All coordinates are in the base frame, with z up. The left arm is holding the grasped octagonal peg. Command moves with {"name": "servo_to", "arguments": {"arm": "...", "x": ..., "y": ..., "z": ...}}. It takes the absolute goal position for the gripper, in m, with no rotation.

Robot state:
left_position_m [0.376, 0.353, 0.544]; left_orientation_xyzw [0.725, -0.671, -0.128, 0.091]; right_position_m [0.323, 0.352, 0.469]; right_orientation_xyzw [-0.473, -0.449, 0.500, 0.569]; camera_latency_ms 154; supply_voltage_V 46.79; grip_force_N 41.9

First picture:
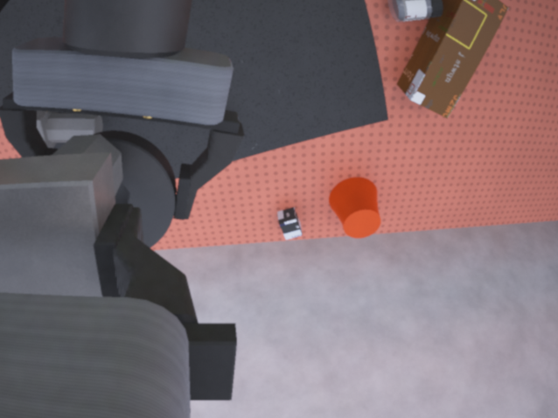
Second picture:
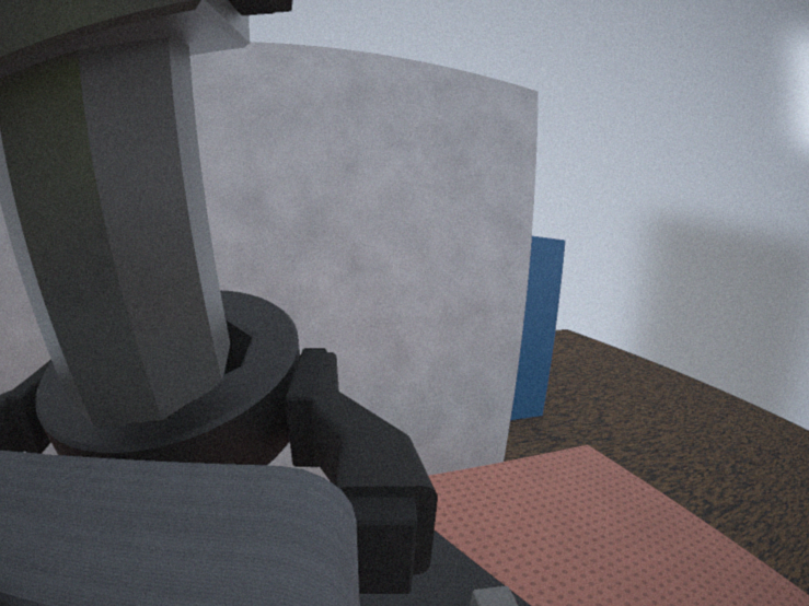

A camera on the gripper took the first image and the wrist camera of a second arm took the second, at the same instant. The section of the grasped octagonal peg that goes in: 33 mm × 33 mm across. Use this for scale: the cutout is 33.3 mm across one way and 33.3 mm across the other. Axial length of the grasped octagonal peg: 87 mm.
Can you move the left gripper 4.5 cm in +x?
{"name": "servo_to", "arguments": {"arm": "left", "x": 0.421, "y": 0.353, "z": 0.544}}

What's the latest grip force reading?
41.9 N
